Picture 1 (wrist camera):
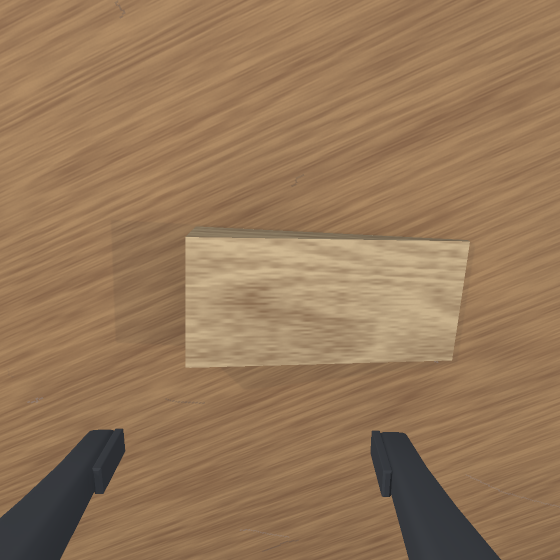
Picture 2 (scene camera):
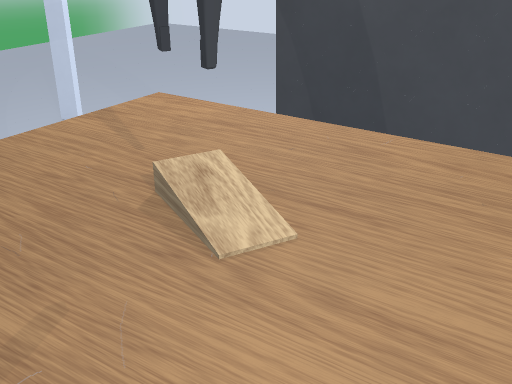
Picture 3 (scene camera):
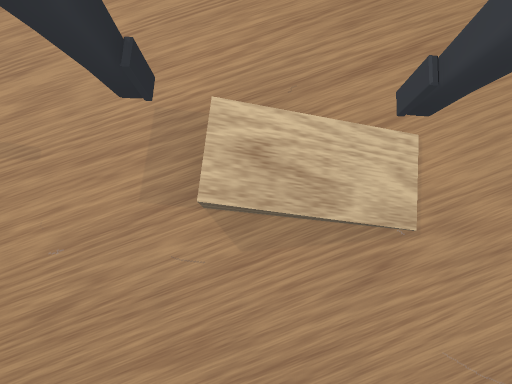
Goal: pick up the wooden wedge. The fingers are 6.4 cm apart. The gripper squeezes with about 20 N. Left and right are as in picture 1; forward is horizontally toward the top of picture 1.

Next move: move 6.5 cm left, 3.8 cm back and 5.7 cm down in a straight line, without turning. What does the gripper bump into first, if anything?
Nothing
